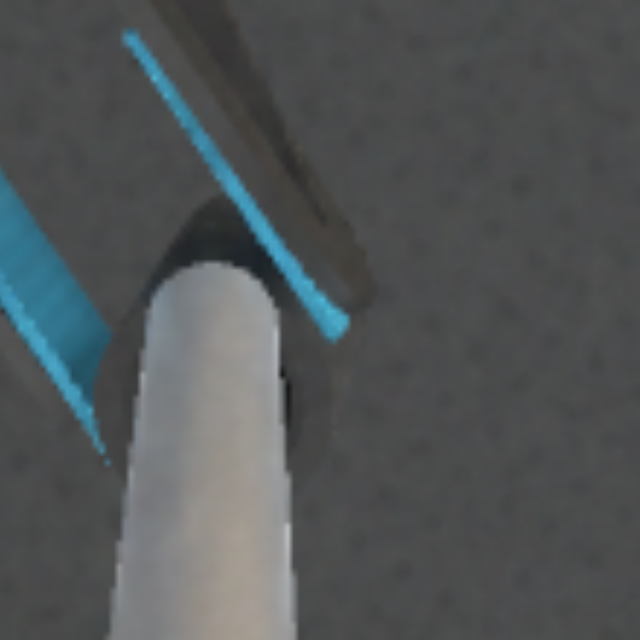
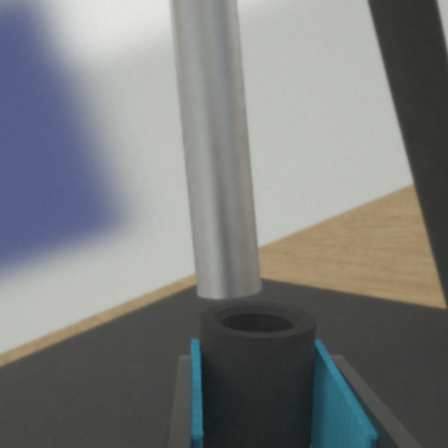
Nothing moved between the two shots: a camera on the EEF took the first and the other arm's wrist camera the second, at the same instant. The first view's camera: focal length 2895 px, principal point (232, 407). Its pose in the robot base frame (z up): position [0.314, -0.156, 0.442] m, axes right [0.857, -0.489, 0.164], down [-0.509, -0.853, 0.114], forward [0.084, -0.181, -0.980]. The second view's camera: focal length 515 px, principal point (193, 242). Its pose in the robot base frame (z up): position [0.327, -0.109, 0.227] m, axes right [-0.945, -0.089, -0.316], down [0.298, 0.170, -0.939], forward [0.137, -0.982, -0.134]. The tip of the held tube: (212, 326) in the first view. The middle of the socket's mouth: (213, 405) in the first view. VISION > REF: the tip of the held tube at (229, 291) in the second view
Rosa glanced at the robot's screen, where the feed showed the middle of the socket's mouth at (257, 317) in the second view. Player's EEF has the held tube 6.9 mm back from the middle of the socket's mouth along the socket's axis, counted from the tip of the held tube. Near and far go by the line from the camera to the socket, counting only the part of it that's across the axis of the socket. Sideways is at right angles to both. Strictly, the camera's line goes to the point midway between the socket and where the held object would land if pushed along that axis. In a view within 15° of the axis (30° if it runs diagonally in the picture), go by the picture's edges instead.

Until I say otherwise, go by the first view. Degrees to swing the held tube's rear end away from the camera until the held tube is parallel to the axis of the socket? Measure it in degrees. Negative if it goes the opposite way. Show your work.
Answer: If it were straight, the held tube would be seen about 16° from end-on
It's seen about 14° from end-on
Its rear end leans 16 - 14 = 2° towards the camera, so its tip points away from the camera
Final answer: 2
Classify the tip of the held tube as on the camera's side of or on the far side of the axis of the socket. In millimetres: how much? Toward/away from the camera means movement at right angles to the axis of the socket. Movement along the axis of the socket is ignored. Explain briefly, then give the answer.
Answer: The first view: tip at (212, 326), socket at (213, 405)
The second view: tip at (229, 291), socket at (257, 317)
Let g be the gap along the axis, d the offset away from the first view's camera, and s the offset to the right in the first view
s ≈ -3.0 mm
In the first view it looks -6.0 mm out along the axis: 0.3 g + 0.95 d + 0.02 s = -6.0
In the second view it looks 4.2 mm out along the axis: 0.95 g + 0.19 d + 0.24 s = 4.2
Solving: g = 6.9 mm, d = -8.4 mm
Final answer: 8.4 mm to the camera's side
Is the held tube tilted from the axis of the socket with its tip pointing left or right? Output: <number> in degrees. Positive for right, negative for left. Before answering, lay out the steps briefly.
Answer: Tip at (212, 326)
50 mm back along its center line: (206, 509)
If it were straight, that would be at (119, 509)
The difference has a component of 78.5 px right
At about 15.09 px/mm, that's 78.5 / 15.09 = 5.2 mm
Its rear end leans asin(5.2 / 50) = 6° that way, so its tip points left
Final answer: -6
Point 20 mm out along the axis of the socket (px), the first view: (182, 473)
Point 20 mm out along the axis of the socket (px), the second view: (259, 209)
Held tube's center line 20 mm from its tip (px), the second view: (218, 171)
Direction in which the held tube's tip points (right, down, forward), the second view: [0.10, 0.99, 0.11]
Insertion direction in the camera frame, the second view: [0.00, 0.99, 0.17]
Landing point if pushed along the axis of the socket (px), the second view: (229, 330)
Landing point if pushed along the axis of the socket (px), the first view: (222, 306)
